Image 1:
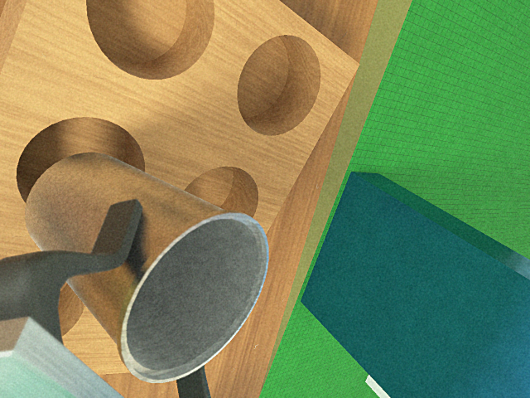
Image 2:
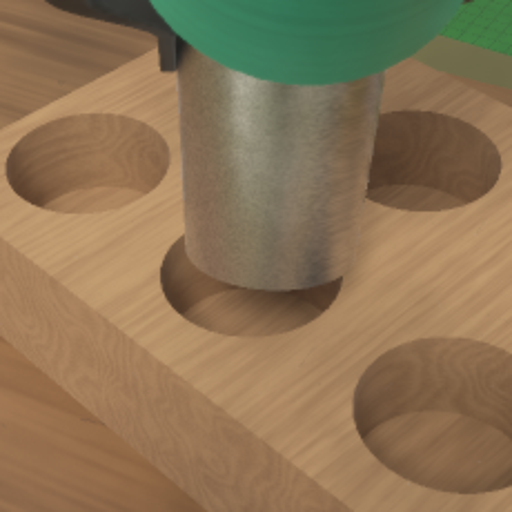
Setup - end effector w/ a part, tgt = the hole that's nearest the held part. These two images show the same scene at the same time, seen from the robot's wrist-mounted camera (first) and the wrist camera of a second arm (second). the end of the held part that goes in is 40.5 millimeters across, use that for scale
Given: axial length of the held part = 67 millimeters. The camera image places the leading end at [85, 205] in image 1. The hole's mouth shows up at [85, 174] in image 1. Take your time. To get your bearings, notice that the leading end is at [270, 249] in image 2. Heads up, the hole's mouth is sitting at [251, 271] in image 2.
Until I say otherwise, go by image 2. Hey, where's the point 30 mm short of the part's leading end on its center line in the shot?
[277, 128]
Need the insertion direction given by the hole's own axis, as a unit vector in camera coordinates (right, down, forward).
[0.02, 0.67, 0.74]
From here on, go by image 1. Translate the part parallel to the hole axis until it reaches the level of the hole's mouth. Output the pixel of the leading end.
[77, 190]
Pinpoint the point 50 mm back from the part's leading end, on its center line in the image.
[167, 269]
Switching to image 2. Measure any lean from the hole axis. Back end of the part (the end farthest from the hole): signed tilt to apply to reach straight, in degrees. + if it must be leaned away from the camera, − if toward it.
-14.7°
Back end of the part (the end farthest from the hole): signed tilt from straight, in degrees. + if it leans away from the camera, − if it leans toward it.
14.7°
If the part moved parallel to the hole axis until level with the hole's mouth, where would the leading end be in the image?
[270, 286]
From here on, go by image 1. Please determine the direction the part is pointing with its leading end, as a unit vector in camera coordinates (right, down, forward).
[-0.74, -0.36, 0.57]
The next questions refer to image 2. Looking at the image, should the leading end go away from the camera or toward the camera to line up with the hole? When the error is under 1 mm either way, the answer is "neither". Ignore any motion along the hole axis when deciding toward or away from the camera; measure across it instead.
away
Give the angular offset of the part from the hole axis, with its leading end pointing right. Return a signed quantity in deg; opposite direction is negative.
-3.0
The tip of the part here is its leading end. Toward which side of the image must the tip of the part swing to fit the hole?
Right
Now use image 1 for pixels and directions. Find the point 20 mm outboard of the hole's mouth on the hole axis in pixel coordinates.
[98, 199]
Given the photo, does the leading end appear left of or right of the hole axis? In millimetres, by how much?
left, 5.1 mm
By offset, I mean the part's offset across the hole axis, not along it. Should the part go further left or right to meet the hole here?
right
